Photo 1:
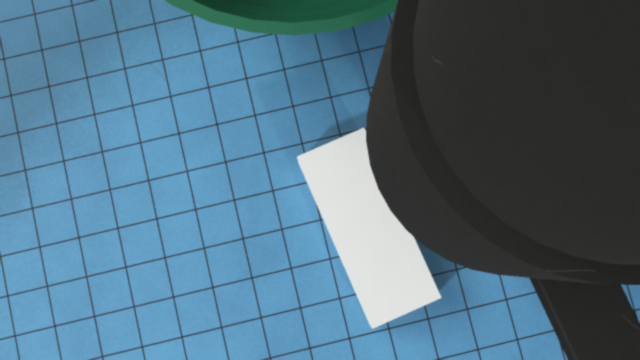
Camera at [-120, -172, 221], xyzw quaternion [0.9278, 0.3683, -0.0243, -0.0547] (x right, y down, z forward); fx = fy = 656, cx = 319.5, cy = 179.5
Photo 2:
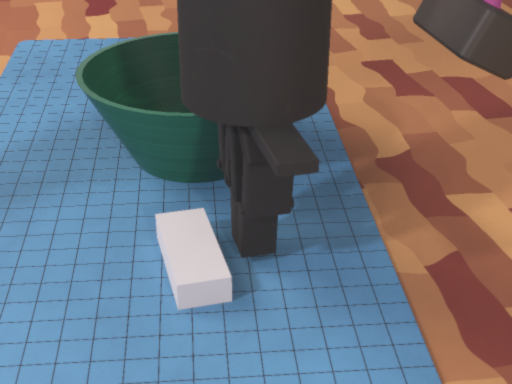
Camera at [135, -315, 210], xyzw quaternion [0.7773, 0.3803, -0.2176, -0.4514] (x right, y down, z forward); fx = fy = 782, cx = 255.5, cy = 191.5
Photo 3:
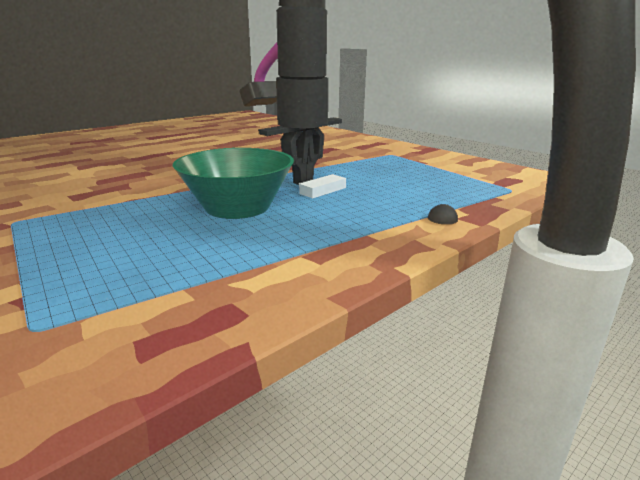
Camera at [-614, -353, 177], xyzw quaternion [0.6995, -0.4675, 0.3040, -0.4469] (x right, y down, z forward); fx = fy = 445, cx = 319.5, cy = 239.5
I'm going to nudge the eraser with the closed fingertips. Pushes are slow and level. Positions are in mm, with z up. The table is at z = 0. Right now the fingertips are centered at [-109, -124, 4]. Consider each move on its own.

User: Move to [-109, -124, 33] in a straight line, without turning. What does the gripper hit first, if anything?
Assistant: Nothing

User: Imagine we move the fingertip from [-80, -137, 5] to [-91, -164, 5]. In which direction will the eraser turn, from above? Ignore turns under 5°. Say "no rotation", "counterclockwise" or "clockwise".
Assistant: clockwise

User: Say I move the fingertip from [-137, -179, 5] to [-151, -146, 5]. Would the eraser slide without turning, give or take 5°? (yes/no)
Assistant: no
